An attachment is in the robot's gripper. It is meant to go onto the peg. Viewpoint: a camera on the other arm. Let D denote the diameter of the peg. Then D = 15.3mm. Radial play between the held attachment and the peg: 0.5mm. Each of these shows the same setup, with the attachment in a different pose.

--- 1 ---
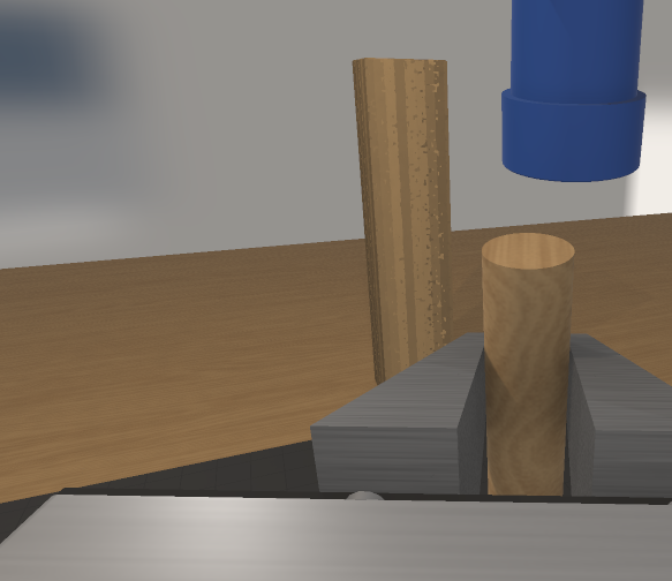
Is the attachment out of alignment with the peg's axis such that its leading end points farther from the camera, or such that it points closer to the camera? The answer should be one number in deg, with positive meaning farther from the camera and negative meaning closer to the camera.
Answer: 0.0

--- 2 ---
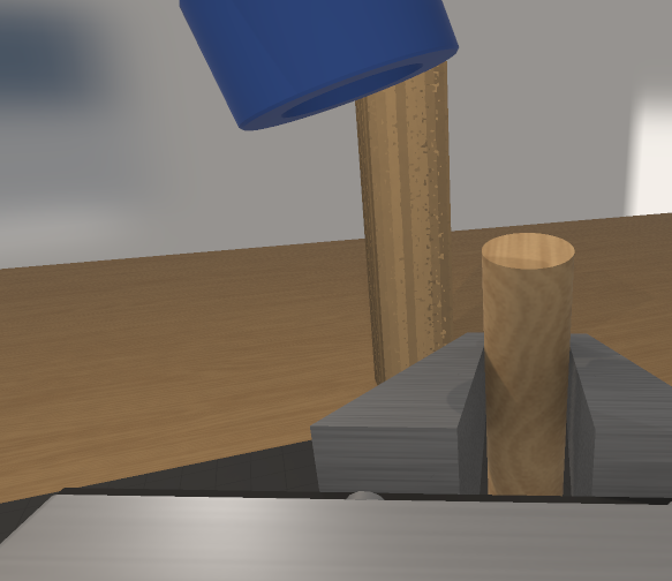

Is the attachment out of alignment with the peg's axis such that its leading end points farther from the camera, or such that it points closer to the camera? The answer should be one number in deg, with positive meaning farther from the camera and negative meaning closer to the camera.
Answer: -10.9

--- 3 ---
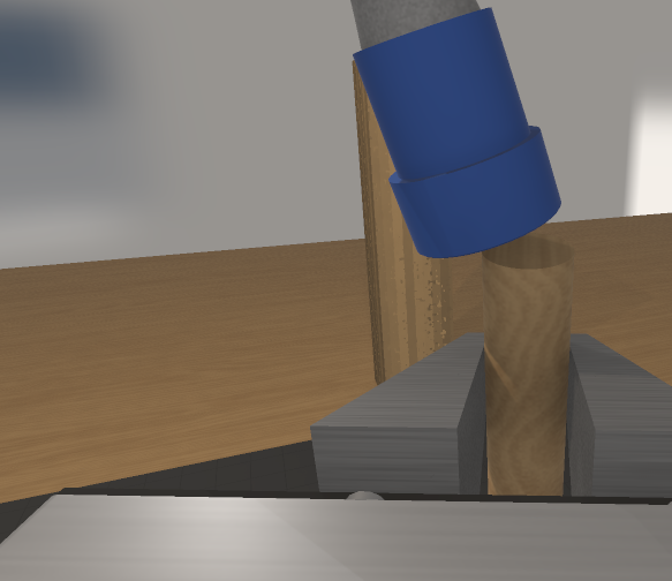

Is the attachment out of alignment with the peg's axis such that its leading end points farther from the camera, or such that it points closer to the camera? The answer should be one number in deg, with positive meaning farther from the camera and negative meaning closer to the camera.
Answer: -2.8

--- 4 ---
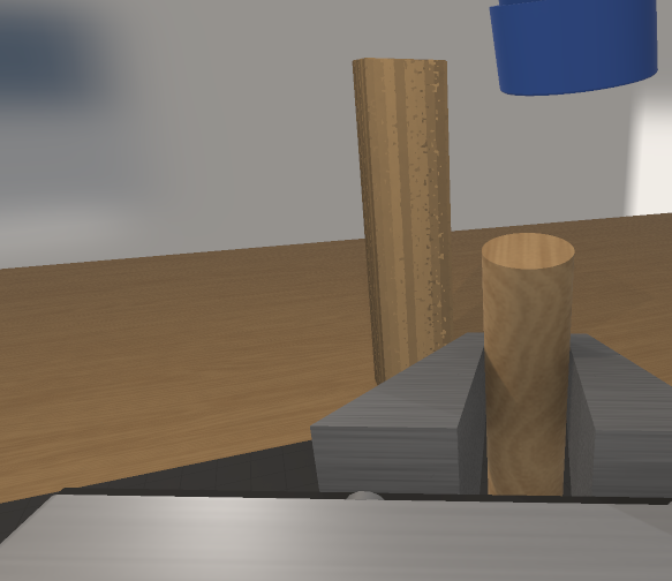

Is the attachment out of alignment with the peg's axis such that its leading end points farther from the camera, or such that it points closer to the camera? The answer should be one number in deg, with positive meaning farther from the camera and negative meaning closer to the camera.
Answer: 0.0

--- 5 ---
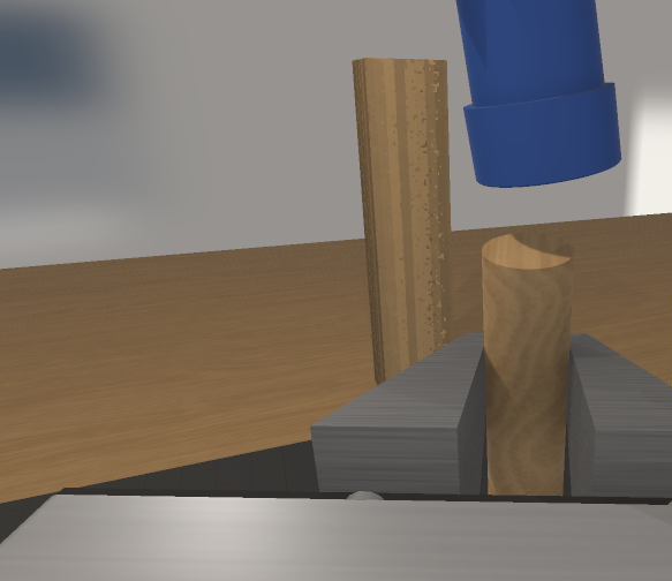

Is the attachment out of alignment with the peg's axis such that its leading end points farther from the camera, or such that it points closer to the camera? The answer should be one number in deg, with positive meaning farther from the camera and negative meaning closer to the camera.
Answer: -4.9

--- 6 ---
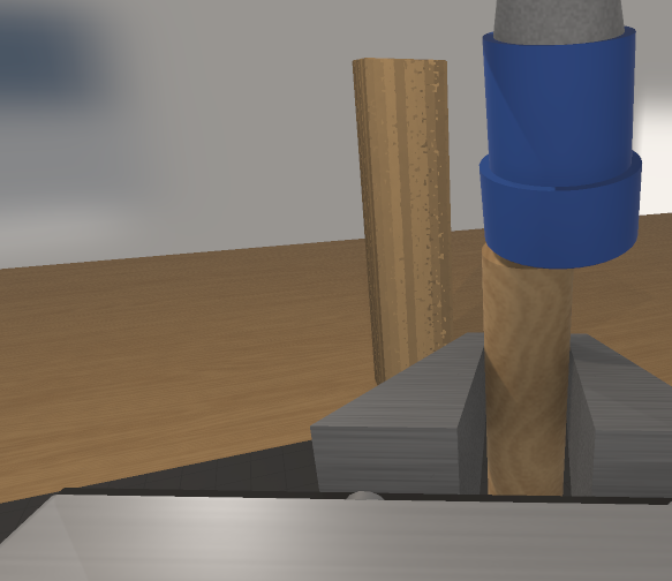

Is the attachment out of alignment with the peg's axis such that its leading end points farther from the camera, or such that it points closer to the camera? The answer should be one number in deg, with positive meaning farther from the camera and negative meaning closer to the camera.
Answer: 3.9
